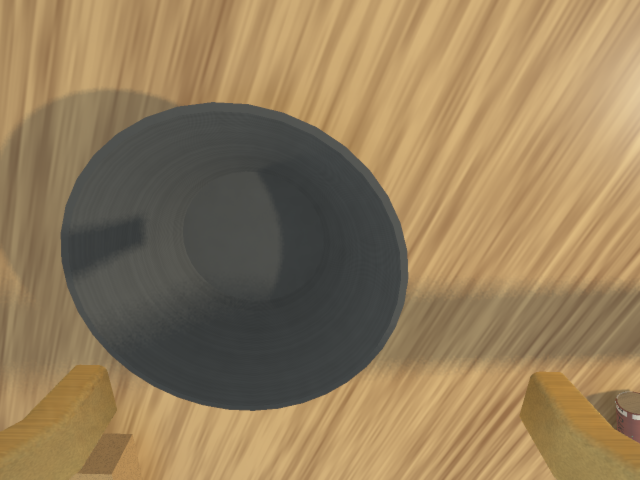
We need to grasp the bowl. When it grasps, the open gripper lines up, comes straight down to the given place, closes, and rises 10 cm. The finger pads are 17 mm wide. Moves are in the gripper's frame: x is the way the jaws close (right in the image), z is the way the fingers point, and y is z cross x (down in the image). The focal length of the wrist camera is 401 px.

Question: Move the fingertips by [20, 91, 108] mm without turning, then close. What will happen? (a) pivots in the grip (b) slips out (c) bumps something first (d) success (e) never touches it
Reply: c

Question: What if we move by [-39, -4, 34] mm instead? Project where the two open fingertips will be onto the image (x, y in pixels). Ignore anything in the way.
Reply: [41, 304] and [362, 309]

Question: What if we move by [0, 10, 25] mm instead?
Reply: [153, 355] and [481, 360]

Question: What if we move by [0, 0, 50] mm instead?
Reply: [177, 290] and [462, 294]

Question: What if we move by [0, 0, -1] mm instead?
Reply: [109, 394] and [527, 400]
